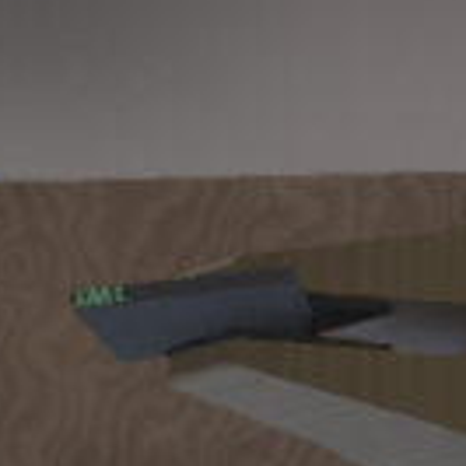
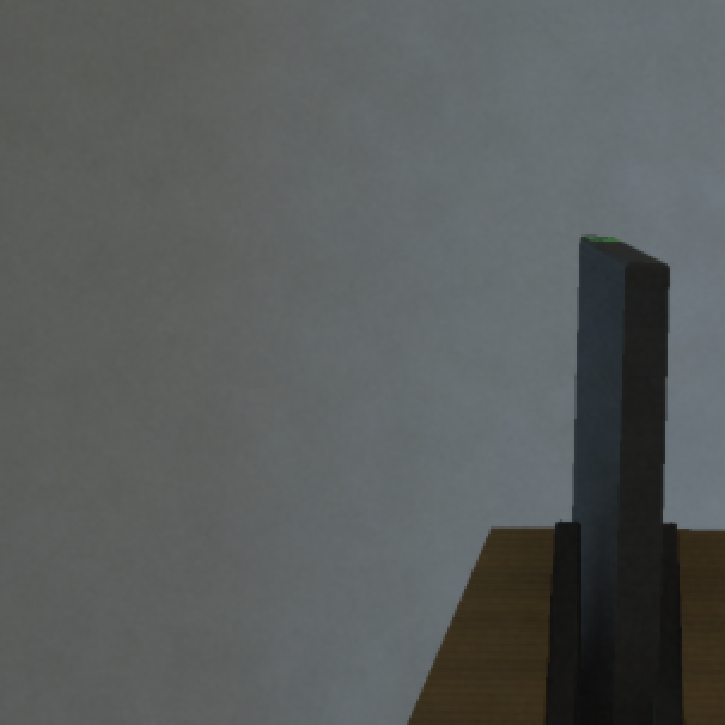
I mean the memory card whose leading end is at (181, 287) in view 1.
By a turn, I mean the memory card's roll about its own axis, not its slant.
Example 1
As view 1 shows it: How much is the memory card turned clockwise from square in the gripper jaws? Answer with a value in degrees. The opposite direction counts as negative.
-6
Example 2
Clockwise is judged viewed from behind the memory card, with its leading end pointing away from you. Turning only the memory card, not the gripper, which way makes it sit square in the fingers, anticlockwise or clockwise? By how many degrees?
Anticlockwise, 6 degrees
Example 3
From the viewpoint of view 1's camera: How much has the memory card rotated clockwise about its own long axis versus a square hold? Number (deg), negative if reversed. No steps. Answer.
-6
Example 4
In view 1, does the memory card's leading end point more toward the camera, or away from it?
Toward
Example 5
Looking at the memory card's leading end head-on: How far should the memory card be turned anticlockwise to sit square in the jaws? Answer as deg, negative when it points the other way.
-6
